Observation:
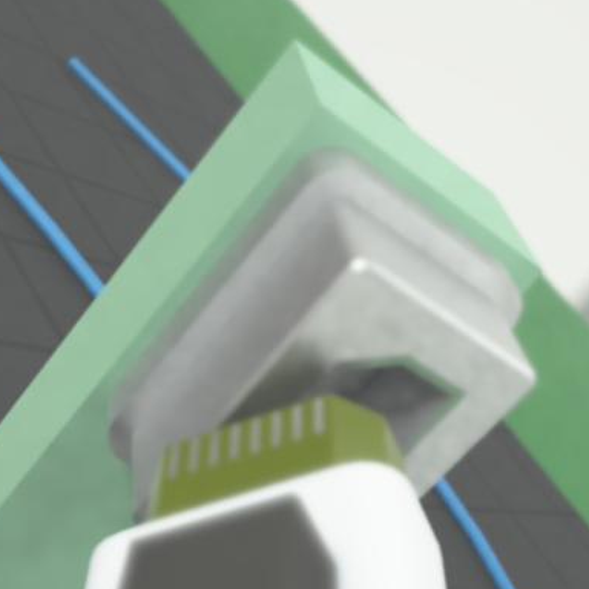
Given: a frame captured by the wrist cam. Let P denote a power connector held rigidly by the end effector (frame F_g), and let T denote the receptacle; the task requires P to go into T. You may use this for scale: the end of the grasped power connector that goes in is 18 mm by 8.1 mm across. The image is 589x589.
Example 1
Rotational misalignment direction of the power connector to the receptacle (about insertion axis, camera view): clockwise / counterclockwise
clockwise
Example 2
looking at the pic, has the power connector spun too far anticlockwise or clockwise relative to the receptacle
clockwise
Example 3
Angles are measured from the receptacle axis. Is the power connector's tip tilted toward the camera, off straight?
Yes.
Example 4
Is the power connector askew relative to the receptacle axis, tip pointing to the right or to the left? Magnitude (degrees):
8 deg right
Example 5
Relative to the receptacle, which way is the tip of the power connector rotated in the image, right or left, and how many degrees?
Right, 8 degrees
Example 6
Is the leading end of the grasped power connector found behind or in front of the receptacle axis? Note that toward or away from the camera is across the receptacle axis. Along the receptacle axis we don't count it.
In front
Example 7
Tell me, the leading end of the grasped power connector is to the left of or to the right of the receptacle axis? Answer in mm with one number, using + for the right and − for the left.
-4.6
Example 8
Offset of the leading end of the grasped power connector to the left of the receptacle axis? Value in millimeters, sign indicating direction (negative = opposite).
4.6
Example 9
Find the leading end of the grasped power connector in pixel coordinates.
(268, 458)
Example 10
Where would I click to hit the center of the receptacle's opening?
(331, 453)
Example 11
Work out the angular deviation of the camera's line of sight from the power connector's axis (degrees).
41
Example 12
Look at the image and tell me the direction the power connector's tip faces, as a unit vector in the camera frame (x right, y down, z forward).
[0.00, -0.62, 0.78]
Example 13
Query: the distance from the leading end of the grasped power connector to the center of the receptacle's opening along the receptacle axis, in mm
2.5
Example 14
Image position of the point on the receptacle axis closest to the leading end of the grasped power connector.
(337, 474)
